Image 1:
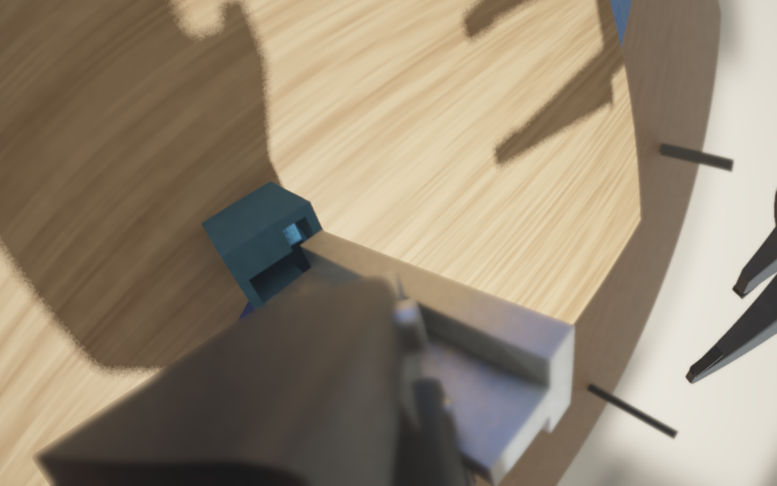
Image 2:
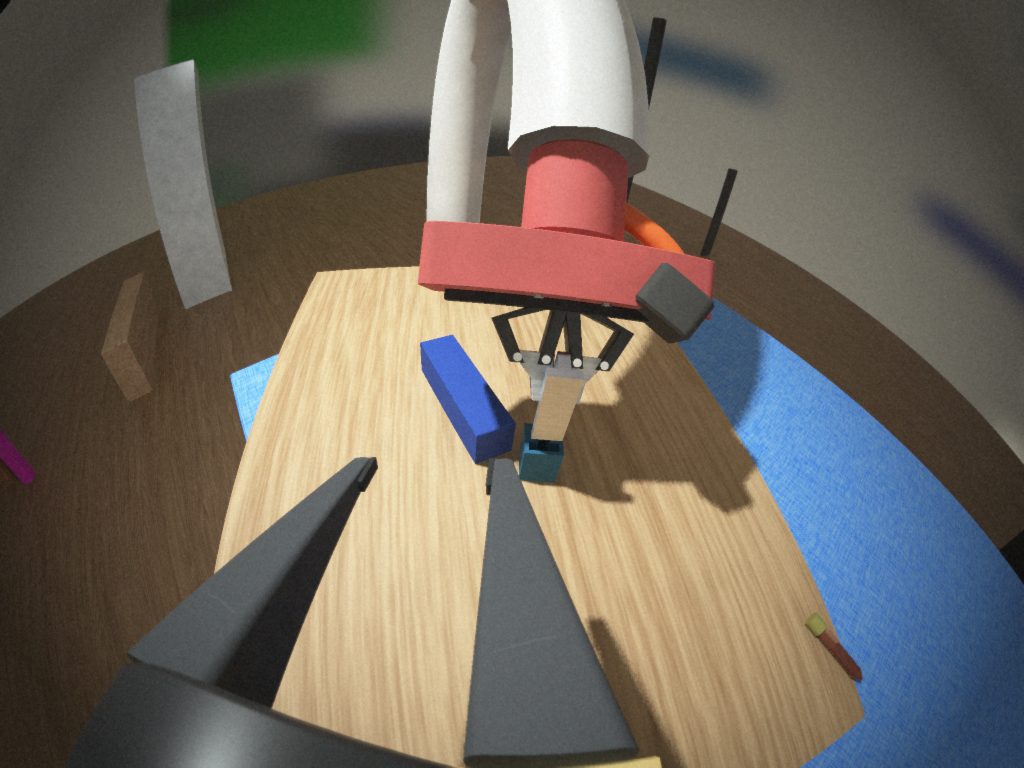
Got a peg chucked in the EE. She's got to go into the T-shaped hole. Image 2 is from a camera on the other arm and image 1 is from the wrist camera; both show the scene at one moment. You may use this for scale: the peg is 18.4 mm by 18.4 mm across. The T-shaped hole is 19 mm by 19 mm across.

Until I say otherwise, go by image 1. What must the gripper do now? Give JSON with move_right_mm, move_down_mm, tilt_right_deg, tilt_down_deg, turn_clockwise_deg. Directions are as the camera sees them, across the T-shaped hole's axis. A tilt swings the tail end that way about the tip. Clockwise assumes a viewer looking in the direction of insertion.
{"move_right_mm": 0.2, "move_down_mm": -0.1, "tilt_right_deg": -7, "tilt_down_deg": 2, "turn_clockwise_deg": 0}
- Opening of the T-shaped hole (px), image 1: [288, 269]
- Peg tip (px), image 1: [305, 288]
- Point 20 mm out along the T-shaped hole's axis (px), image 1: [325, 305]
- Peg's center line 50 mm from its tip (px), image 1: [502, 403]
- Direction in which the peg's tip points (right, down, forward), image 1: [-0.66, -0.23, 0.72]
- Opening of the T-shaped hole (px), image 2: [543, 439]
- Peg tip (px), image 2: [546, 427]
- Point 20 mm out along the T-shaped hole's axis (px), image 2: [549, 417]
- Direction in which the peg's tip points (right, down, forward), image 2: [-0.11, 0.62, 0.78]
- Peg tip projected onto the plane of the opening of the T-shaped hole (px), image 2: [543, 438]
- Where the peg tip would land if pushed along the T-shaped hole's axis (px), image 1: [287, 270]
